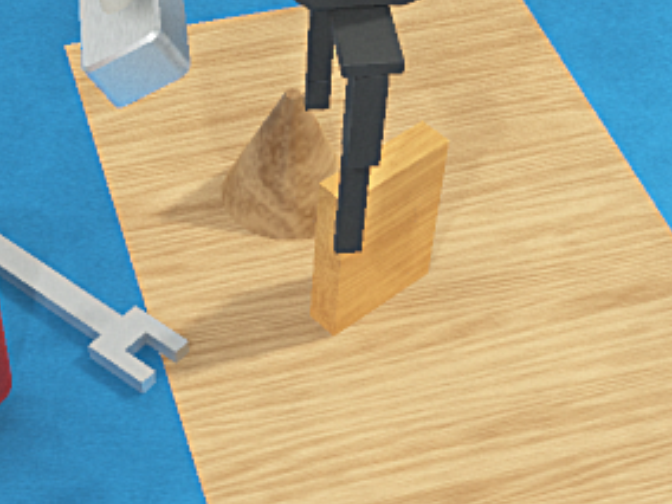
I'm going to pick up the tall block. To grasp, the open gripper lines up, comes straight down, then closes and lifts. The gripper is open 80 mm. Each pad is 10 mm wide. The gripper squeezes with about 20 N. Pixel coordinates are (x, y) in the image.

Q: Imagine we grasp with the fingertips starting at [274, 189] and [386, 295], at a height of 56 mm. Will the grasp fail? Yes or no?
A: No
